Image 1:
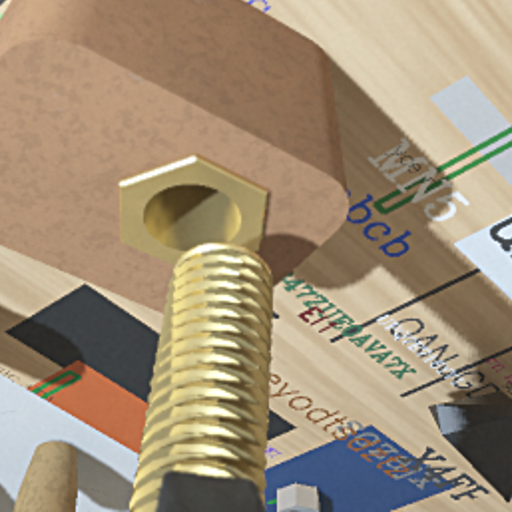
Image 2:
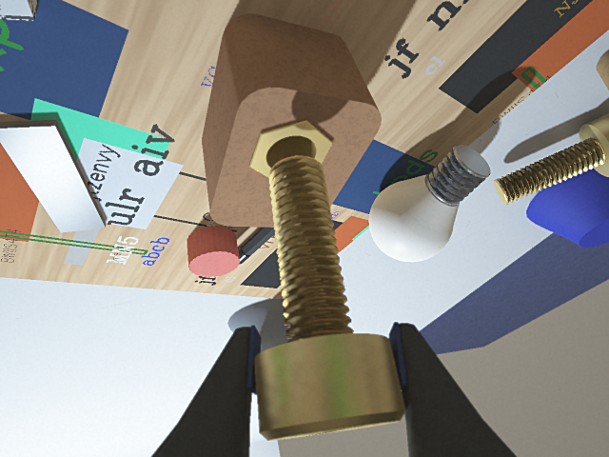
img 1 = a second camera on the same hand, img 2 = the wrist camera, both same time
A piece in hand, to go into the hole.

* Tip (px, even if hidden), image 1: (222, 278)
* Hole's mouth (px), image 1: (191, 219)
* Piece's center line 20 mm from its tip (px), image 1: (213, 365)
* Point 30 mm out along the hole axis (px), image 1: (181, 347)
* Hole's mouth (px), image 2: (291, 155)
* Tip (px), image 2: (295, 172)
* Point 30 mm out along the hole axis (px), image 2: (309, 216)
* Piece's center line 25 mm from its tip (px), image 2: (304, 233)
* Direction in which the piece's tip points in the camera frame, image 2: [-0.13, -0.87, 0.48]
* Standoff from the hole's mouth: 1.47 cm
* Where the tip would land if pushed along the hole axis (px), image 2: (287, 143)
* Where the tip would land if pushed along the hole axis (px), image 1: (224, 220)

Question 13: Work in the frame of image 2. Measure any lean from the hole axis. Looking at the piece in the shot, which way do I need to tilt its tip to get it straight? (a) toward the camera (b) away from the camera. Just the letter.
b

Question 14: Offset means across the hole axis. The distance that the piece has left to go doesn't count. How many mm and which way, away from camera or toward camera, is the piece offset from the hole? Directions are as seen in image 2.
6.7 mm toward the camera.

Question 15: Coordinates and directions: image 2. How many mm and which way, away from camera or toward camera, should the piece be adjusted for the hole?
6.7 mm away from the camera.

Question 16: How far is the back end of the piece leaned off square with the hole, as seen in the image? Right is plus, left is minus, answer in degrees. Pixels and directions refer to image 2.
-6°

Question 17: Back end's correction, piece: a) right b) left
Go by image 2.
a
